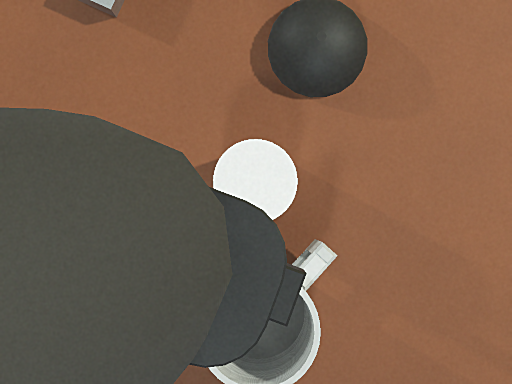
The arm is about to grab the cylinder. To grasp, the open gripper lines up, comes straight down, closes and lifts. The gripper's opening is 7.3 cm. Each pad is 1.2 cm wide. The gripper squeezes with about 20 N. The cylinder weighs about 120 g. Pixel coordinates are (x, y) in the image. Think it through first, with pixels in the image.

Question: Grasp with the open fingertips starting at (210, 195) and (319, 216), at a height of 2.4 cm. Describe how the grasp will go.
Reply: Way in: clear.
The fingers overlap it by 3.8 cm from their tips.
Width at the pads: 4.7 cm
Once gripped, the pads press on it about 25° from head-on.
Weight: about 120 g
Center of mass: (255, 183), 1.3 cm horizontally from the middle of where it's gripped
The pads can hold that.
Answer: It's held firmly, and lifts cleanly.
